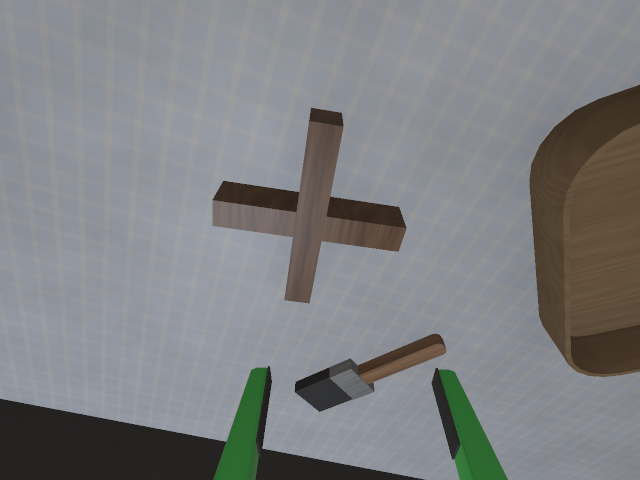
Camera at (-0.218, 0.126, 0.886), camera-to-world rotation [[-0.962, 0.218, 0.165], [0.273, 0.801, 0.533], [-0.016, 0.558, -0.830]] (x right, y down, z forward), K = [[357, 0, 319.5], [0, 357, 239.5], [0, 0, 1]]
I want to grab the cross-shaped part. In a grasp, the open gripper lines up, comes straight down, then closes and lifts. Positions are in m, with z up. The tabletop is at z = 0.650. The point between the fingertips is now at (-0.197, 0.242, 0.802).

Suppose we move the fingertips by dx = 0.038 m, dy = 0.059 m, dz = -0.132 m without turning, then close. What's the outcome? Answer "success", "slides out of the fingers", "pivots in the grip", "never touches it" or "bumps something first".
success

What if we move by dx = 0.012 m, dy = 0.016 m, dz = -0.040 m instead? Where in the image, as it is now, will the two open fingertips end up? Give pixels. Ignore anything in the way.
(269, 327) and (391, 328)

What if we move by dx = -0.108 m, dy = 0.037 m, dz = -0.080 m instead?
(490, 260) and (599, 261)

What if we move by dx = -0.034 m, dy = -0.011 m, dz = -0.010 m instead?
(351, 316) and (518, 318)

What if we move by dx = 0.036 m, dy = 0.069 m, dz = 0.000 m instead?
(249, 468) and (372, 470)

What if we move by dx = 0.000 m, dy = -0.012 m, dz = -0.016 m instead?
(265, 319) and (420, 321)

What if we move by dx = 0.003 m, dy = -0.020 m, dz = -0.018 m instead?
(251, 305) and (408, 306)

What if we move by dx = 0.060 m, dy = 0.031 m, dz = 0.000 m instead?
(169, 436) and (304, 438)

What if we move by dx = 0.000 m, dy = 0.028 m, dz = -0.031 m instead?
(299, 354) and (423, 355)
